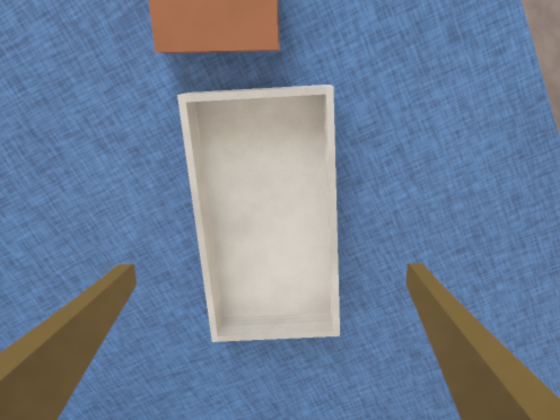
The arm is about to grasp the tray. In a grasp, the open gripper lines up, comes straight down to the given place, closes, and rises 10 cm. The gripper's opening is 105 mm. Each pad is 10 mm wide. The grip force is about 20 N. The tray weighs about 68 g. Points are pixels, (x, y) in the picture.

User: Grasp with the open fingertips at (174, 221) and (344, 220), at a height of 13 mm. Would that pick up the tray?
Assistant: Yes.
